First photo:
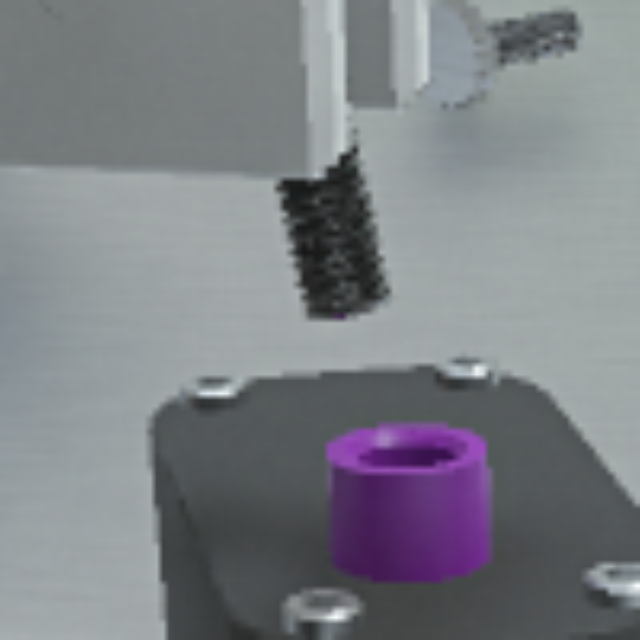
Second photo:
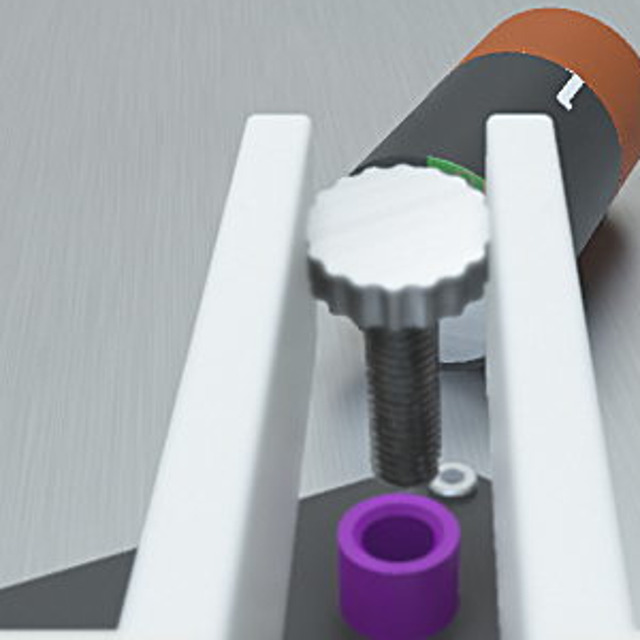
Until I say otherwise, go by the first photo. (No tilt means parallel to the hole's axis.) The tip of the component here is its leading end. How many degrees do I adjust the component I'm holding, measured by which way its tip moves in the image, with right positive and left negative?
-10°

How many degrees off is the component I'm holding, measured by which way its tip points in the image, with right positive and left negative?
10°

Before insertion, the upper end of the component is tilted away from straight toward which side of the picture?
Left

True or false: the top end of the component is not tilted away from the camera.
False

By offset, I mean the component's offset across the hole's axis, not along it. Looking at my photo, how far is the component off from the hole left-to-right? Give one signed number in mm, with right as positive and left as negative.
-3.2 mm
